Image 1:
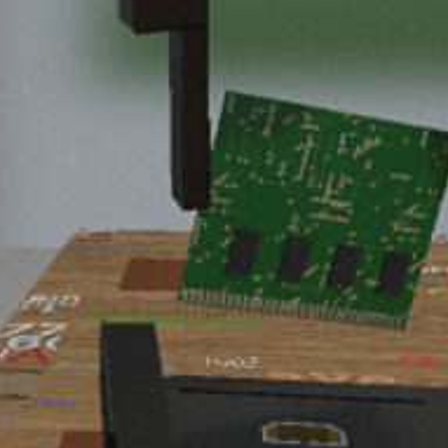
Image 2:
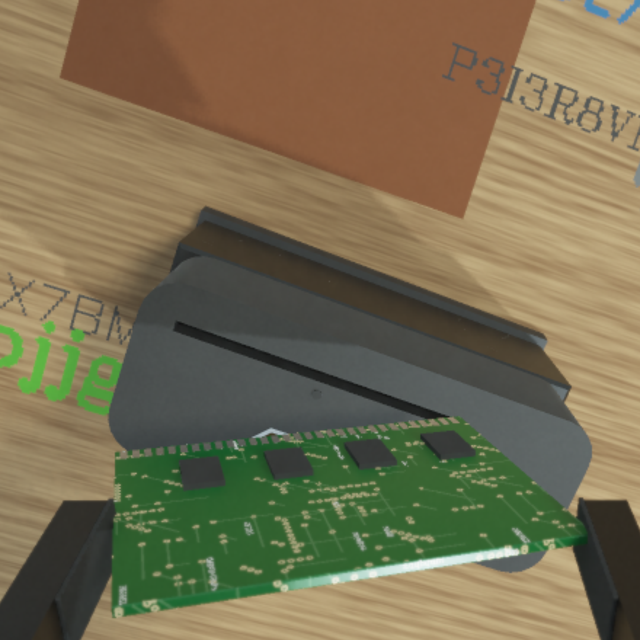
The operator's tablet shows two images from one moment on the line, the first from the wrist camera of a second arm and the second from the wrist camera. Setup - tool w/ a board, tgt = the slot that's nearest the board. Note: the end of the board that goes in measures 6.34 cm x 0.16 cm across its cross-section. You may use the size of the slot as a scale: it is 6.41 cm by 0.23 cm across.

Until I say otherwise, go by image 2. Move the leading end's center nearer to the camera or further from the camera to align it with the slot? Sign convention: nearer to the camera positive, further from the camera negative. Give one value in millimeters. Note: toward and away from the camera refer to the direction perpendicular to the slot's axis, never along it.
4

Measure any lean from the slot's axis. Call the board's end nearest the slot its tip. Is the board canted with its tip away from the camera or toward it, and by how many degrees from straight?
Tip away from the camera, 3°

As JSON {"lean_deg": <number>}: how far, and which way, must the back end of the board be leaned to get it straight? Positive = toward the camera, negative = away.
{"lean_deg": -3}

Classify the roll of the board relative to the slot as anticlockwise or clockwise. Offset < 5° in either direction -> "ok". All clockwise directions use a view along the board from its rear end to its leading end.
anticlockwise

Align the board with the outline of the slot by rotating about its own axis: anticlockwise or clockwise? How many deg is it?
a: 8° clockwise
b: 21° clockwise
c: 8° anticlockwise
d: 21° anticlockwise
b

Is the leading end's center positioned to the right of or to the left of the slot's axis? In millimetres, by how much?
left, 4 mm

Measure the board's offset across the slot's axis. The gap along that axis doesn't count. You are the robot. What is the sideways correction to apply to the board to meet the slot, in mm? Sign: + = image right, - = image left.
+4 mm

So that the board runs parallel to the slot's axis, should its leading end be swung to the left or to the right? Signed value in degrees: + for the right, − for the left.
13

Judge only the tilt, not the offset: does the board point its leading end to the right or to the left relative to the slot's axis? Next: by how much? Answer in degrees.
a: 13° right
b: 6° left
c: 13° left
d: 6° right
c
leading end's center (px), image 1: (293, 316)
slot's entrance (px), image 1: (299, 396)
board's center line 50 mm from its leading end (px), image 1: (344, 124)
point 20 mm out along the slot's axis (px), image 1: (302, 327)
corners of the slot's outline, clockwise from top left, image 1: (180, 388), (422, 400), (424, 404), (180, 392)
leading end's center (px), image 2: (297, 436)
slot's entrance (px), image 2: (323, 377)
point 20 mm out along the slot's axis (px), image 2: (320, 409)
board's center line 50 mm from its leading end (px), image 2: (366, 562)
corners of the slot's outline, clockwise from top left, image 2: (177, 321), (463, 421), (459, 430), (174, 331)
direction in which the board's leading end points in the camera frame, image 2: [-0.30, -0.30, 0.90]
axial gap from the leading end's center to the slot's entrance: 25 mm
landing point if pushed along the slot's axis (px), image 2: (303, 393)
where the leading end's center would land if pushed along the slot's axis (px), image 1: (289, 404)

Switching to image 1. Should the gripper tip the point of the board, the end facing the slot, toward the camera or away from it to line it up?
Away from it

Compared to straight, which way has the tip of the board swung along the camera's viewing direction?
Toward the camera
